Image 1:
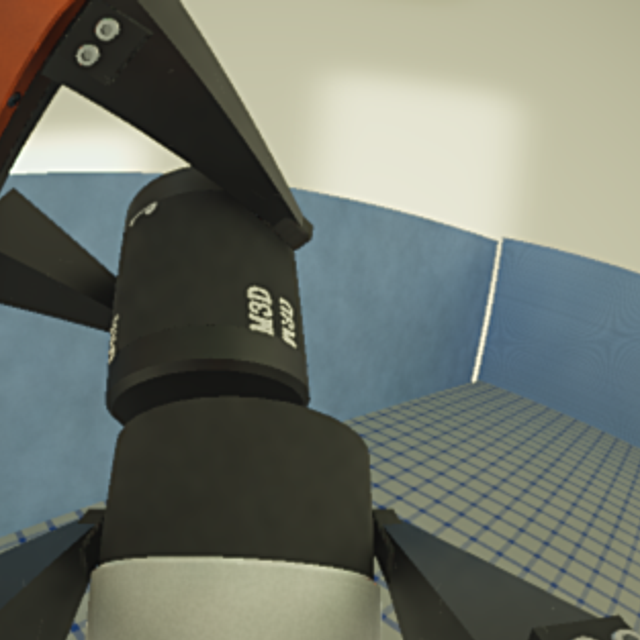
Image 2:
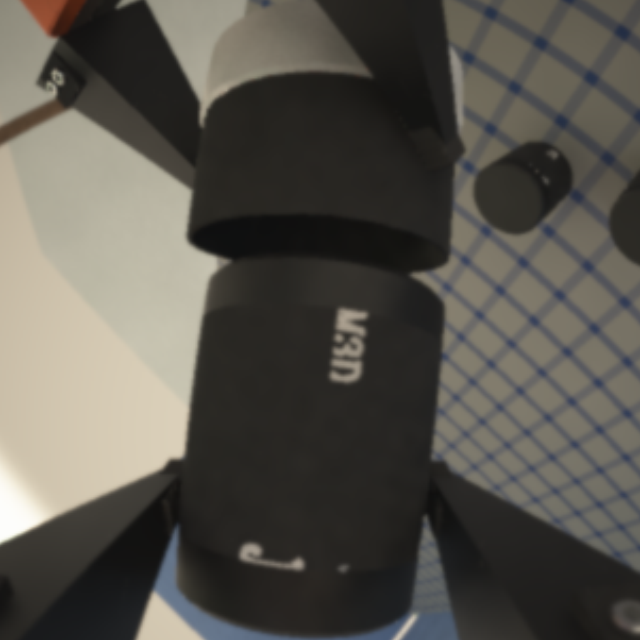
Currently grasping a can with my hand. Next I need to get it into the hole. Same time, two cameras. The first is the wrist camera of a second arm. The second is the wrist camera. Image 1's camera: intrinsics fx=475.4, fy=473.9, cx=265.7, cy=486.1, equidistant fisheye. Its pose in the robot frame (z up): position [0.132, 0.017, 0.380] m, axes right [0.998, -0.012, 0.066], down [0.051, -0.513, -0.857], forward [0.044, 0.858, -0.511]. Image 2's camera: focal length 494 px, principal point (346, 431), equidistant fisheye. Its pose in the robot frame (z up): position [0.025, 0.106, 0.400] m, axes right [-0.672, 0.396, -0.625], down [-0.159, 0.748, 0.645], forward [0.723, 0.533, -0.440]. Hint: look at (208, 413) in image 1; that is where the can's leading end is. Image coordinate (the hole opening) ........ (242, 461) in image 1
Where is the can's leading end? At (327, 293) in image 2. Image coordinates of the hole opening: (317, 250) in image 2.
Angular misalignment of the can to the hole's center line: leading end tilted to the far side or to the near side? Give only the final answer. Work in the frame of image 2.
Far side
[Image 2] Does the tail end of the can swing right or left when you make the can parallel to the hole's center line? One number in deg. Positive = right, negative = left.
2.2
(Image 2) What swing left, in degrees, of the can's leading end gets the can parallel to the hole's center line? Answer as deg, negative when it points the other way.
2.2
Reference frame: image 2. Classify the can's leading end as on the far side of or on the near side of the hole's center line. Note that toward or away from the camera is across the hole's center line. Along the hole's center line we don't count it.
Near side
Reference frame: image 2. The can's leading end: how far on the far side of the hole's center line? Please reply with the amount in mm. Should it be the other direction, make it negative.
-10.6
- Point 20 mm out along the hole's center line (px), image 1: (245, 400)
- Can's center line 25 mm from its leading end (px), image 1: (207, 338)
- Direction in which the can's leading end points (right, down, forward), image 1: [0.06, 0.97, -0.22]
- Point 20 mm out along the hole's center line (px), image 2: (311, 323)
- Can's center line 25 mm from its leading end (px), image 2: (315, 392)
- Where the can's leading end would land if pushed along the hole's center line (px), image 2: (331, 243)
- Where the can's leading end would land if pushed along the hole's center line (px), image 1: (204, 454)
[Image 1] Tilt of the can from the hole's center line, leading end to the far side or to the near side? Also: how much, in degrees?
6.9° to the far side
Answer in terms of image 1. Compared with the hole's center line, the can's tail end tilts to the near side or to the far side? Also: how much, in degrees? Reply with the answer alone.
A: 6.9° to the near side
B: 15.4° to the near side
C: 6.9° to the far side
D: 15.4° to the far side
A
